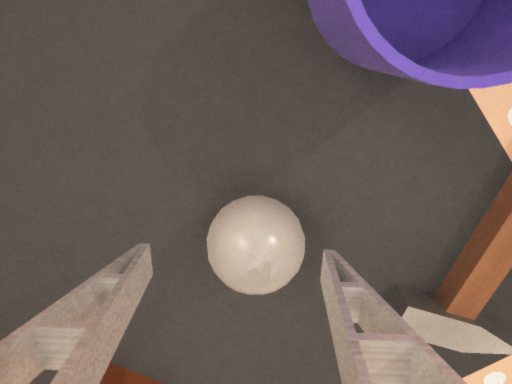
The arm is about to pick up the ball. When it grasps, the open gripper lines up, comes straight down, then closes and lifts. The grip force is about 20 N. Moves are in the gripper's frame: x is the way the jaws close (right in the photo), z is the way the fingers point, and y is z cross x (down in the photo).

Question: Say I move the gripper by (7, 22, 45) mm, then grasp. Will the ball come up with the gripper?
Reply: Yes.

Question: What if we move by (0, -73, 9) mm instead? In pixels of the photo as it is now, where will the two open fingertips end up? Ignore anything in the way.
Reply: (139, 52) and (338, 56)

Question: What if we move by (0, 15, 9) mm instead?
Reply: (161, 277) and (315, 283)
